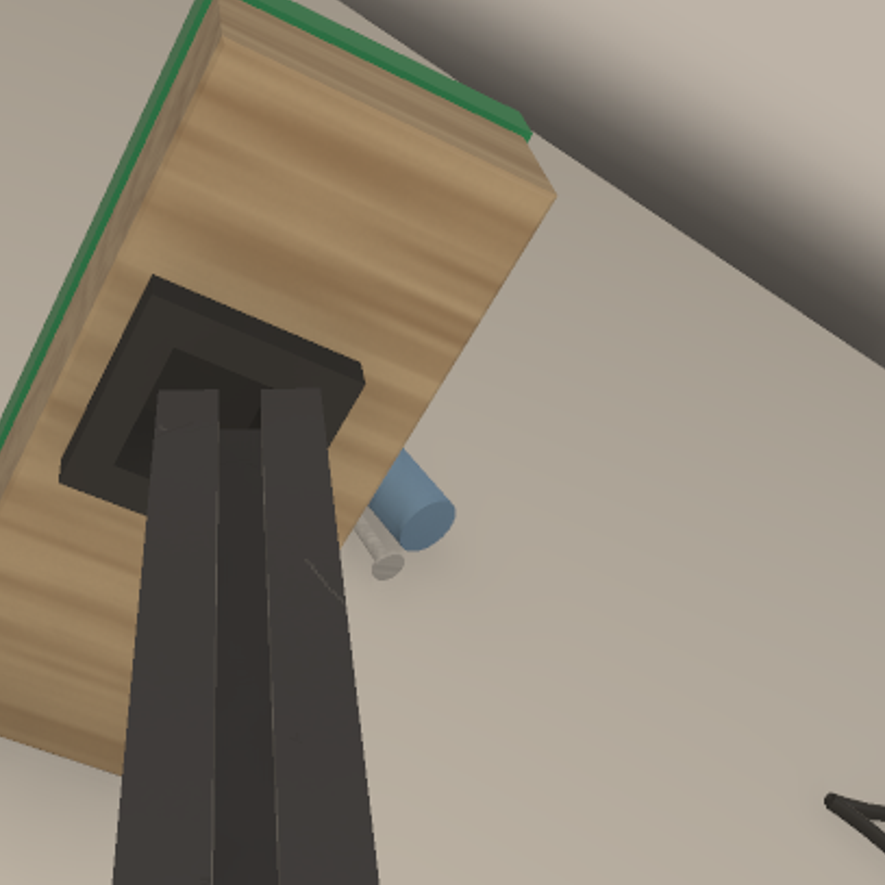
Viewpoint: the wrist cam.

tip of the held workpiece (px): (240, 460)
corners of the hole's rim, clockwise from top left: (173, 347), (308, 402), (243, 515), (113, 465)
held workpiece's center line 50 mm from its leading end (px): (243, 704)
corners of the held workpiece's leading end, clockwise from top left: (158, 390), (320, 388), (318, 527), (164, 529)
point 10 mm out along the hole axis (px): (211, 471)
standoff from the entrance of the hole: 18.3 mm
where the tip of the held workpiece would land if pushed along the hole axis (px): (235, 391)
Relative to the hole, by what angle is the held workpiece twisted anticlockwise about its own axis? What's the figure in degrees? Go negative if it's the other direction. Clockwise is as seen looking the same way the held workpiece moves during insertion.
26
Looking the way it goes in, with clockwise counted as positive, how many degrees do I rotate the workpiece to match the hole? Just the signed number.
+26
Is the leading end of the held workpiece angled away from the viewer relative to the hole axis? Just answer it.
yes
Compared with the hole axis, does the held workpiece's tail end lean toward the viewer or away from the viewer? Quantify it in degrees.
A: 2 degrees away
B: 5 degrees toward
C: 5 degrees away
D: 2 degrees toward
D
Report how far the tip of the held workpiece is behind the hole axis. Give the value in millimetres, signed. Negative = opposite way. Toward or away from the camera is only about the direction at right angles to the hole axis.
-6.5
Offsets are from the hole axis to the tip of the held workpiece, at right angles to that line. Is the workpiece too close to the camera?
Yes.
